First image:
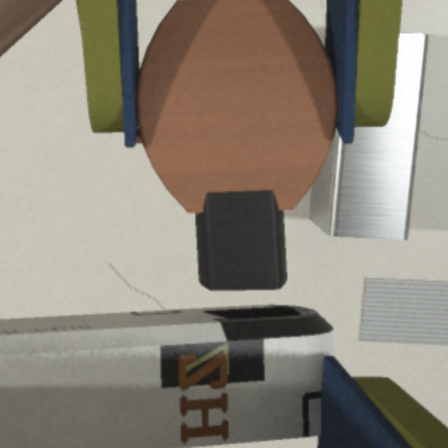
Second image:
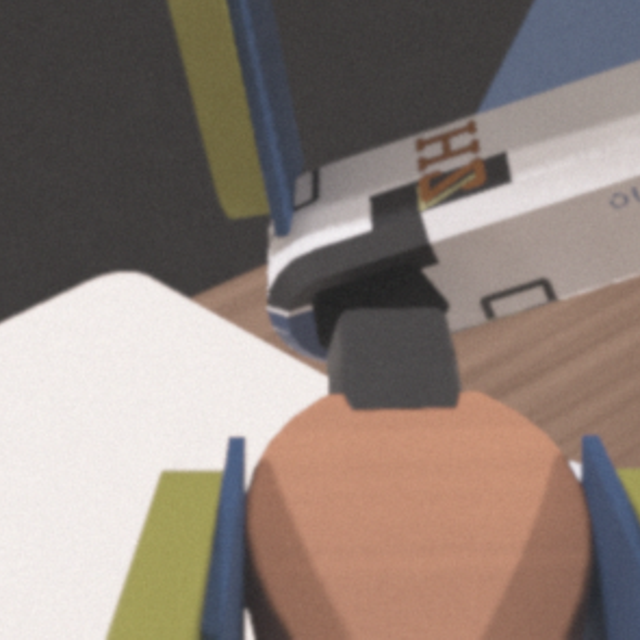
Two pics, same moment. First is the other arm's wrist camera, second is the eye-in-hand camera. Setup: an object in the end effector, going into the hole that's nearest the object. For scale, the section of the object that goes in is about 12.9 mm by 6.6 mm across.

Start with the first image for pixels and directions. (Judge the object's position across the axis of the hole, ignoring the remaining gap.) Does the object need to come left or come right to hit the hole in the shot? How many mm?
Right, 1.6 mm
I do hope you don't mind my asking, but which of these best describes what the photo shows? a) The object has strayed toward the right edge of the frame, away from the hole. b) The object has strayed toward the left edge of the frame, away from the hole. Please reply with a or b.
b
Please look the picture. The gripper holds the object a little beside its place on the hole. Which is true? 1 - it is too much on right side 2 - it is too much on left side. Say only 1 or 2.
2
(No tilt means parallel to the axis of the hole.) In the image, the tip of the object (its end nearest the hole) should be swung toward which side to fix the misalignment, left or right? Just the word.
left
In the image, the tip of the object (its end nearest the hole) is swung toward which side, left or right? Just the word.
right
